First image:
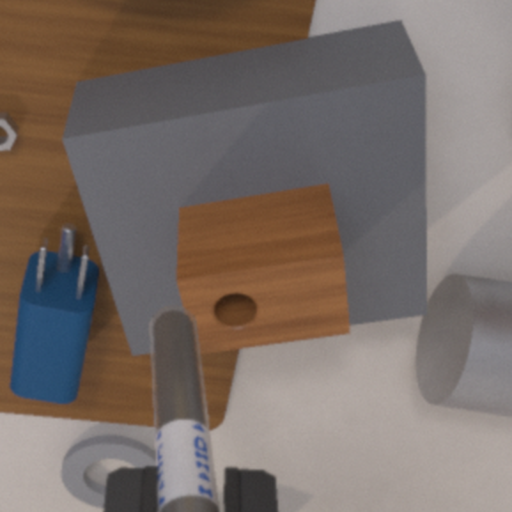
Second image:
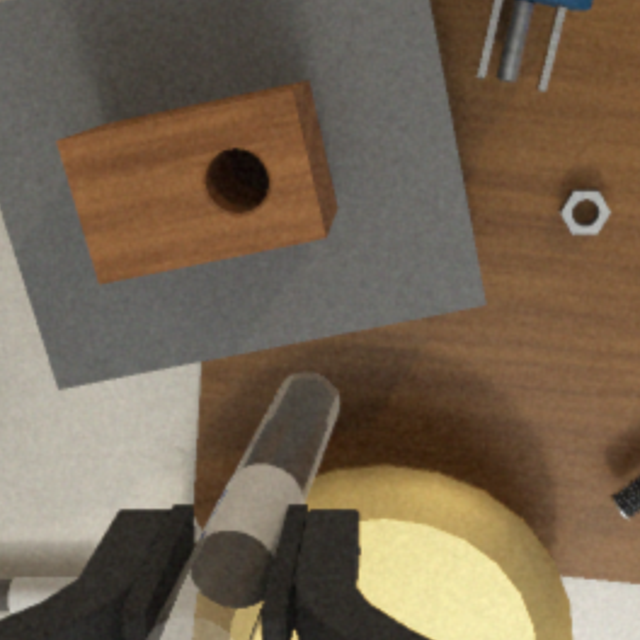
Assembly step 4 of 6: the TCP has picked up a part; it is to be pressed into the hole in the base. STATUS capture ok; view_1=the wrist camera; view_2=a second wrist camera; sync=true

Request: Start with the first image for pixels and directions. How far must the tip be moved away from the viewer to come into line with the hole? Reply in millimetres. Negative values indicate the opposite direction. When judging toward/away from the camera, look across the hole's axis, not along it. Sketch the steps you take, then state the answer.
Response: Tip at (172, 322), hole at (235, 311)
Gap along the axis ≈ 36.8 mm
Pushed straight in, it lands at (177, 220)
Its miss has a component of 91.1 px toward the viewer
Scale that way ≈ 3.37 px/mm
Offset = 91.1 / 3.37 = 27.0 mm
Answer: 27.0
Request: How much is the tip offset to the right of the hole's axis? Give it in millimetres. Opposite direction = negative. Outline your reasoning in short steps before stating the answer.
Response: Tip at (172, 322), hole at (235, 311)
Gap along the axis ≈ 36.8 mm
Pushed straight in, it lands at (177, 220)
Its miss has a component of 57.8 px to the left
Scale that way ≈ 4.13 px/mm
Offset = 57.8 / 4.13 = 14.0 mm
Answer: -14.0
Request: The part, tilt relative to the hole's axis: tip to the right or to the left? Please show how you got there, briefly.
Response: Tip at (172, 322)
30 mm back along its center line: (181, 426)
If it were straight, that would be at (168, 433)
The difference has a component of 13.8 px to the right
At about 5.78 px/mm, that's 13.8 / 5.78 = 2.4 mm
Its tail end leans asin(2.4 / 30) = 5° that way, so its tip points to the left
Answer: Left
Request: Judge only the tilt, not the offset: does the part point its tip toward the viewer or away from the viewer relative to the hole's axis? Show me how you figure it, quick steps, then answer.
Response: Tip at (172, 322)
30 mm back along its center line: (181, 426)
If it were straight, that would be at (168, 433)
The difference has a component of 5.7 px toward the viewer
At about 3.96 px/mm, that's 5.7 / 3.96 = 1.4 mm
Its tail end leans asin(1.4 / 30) = 3° that way, so its tip points away from the viewer
Answer: Away
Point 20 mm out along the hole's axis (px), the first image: (237, 365)
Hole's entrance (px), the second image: (236, 181)
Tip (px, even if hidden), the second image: (309, 399)
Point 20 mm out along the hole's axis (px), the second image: (217, 199)
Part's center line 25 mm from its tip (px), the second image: (277, 471)
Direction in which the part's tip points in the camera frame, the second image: [0.08, -0.37, 0.92]
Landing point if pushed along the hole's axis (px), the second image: (327, 333)
